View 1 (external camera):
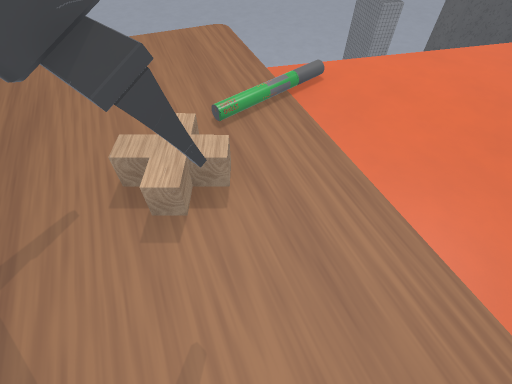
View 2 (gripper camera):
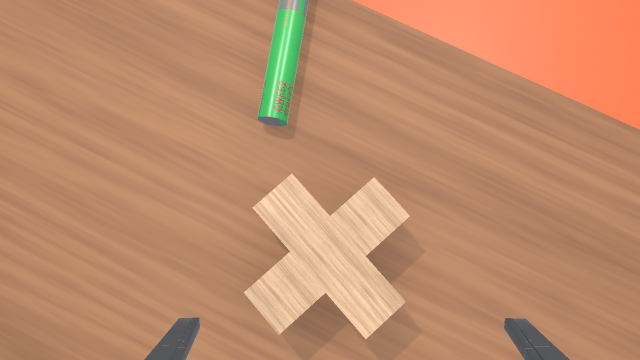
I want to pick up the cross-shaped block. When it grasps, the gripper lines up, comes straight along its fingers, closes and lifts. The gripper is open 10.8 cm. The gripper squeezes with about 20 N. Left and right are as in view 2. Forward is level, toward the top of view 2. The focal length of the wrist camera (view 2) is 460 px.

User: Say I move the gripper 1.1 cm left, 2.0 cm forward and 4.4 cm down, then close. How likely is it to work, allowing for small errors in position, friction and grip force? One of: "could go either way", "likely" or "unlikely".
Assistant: could go either way

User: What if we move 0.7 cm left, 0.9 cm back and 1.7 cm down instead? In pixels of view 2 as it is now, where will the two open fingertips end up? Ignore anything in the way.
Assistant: (193, 340) and (471, 341)

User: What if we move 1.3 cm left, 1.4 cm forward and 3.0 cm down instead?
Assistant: (189, 278) and (443, 279)

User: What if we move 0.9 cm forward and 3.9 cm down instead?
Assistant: (224, 288) and (468, 288)

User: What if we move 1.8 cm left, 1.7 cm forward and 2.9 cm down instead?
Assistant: (177, 271) and (431, 271)

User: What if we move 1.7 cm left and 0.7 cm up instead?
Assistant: (143, 325) and (460, 325)
